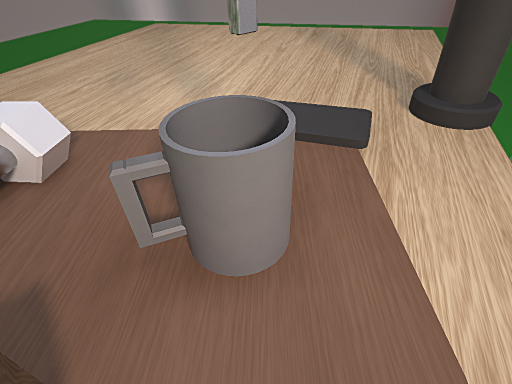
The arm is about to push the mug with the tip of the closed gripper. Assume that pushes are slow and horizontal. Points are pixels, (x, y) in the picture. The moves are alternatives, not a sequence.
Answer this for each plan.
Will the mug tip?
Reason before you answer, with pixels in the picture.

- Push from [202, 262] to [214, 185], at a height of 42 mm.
Center of mass: [225, 195]
The push is 42 mm up, and the edge of the base is 37 mm past the center of mass.
Tipping takes table friction over about 0.9, and most tables have less.
Answer: No.

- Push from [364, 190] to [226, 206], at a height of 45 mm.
Center of mass: [225, 195]
The push is 45 mm up, and the edge of the base is 29 mm past the center of mass.
Tipping takes table friction over about 0.6, and most tables have less.
Answer: No.
